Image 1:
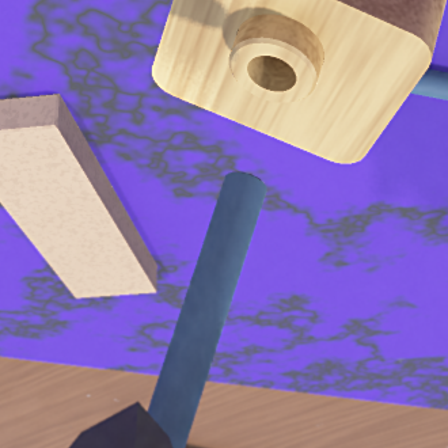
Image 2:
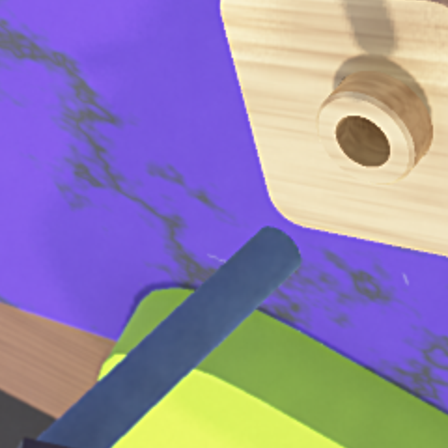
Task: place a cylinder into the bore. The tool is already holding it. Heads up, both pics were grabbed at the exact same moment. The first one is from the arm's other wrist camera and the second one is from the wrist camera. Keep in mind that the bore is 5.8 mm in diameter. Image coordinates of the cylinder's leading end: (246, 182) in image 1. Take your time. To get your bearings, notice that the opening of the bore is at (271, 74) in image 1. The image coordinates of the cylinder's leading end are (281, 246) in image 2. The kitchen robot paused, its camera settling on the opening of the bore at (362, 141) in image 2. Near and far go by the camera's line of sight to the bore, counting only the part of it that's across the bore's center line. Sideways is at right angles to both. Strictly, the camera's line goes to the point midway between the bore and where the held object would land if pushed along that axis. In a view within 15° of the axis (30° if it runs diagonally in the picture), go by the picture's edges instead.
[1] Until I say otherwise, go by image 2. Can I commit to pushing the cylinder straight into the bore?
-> Not yet. Swing the cylinder's back end 5° to the right and 5° toward the viewer, pivoting on its tip. Shift the cylinder 1 mm to the left and 1 mm toward the viewer. Then slide it straight in.
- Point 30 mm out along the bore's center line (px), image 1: (197, 299)
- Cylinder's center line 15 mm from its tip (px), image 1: (206, 306)
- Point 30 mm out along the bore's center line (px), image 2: (181, 350)
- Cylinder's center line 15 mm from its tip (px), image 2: (170, 352)
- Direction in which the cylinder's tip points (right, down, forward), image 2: [0.67, -0.63, 0.40]
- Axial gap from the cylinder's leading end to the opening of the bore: 15 mm
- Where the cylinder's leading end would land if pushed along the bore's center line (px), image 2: (363, 150)
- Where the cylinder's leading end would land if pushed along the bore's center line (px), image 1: (280, 78)
